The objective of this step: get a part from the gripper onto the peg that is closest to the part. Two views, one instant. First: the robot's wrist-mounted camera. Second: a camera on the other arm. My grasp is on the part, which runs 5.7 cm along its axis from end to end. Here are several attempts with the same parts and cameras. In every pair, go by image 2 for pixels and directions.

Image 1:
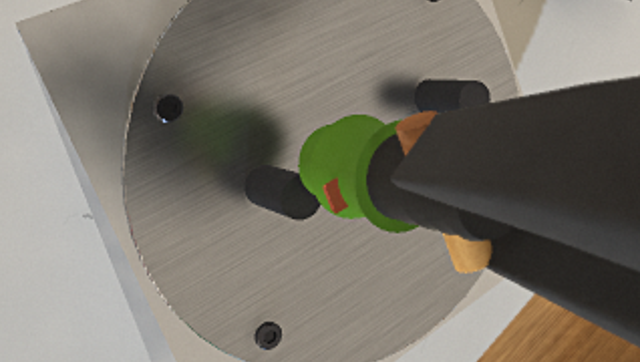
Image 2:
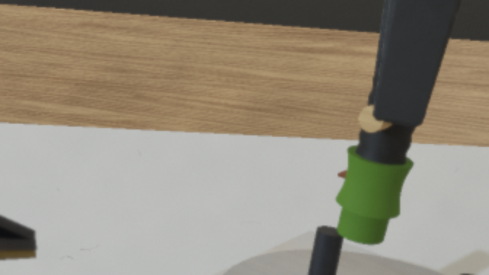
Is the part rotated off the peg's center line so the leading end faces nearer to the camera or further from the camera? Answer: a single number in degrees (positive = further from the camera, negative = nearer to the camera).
2.5
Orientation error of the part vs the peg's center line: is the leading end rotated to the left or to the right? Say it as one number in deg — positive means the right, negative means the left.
-2.1
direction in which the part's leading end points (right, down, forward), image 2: [-0.18, 0.89, 0.43]

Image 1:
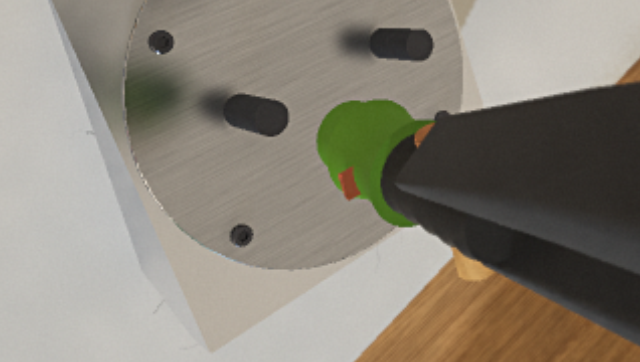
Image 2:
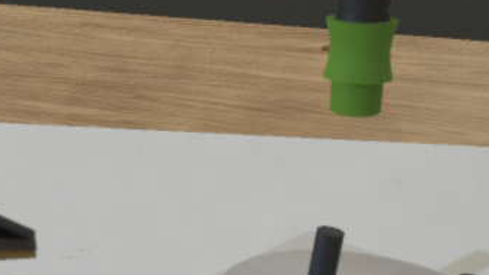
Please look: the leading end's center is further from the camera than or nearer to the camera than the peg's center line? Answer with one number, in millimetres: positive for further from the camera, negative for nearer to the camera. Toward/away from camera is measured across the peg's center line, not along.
0.4
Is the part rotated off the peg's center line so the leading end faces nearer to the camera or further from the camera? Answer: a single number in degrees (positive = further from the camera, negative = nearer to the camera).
5.4
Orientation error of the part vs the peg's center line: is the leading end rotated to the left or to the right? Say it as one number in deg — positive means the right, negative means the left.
6.6
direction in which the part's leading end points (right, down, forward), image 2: [-0.02, 0.89, 0.46]

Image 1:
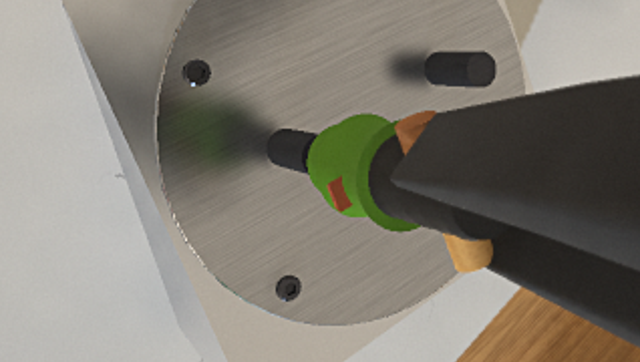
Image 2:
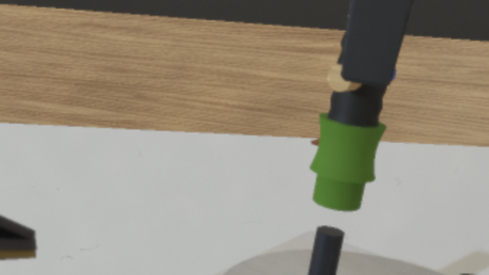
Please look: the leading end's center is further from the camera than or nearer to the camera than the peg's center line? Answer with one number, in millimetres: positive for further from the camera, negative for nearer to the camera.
0.0
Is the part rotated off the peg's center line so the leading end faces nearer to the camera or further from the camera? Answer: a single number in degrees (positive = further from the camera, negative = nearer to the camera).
0.0
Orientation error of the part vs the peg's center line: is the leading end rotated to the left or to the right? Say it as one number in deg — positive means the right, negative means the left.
0.0
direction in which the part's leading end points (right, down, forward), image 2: [-0.15, 0.91, 0.38]
